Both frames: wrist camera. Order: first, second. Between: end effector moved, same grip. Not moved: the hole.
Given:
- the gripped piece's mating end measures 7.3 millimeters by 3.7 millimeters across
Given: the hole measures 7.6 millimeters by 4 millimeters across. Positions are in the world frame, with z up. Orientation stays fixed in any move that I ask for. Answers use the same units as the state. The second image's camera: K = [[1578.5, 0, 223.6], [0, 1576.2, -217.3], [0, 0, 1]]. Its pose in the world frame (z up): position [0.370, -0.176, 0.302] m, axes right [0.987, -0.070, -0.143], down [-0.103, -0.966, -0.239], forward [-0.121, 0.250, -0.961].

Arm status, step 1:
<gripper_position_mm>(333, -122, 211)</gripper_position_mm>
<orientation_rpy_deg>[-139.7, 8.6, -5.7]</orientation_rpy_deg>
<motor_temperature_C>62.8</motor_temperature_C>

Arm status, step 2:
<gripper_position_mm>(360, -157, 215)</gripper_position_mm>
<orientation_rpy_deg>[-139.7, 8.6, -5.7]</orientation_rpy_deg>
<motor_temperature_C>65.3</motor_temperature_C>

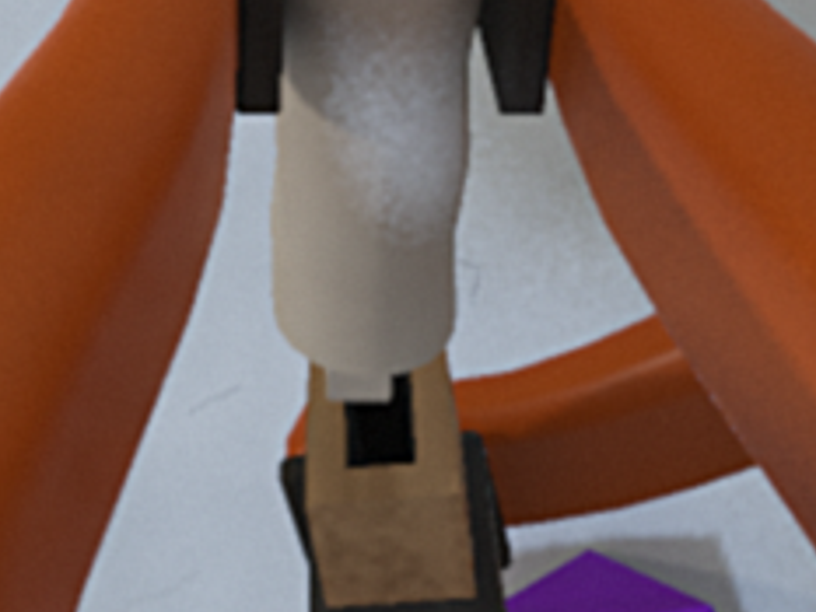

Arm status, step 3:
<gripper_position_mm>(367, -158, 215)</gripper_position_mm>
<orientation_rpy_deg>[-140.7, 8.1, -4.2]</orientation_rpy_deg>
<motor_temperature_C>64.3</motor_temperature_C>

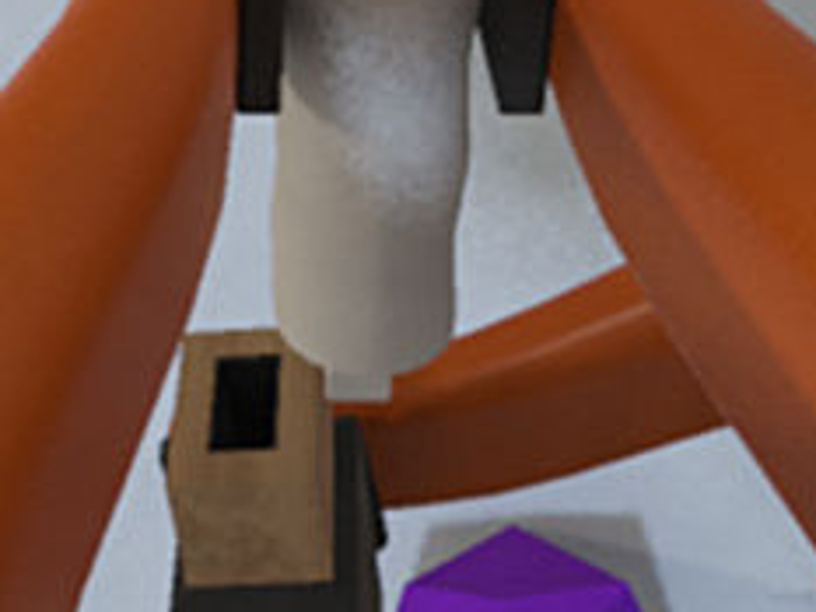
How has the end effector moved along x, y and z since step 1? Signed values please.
(34, -36, 4)

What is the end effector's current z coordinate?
215 mm
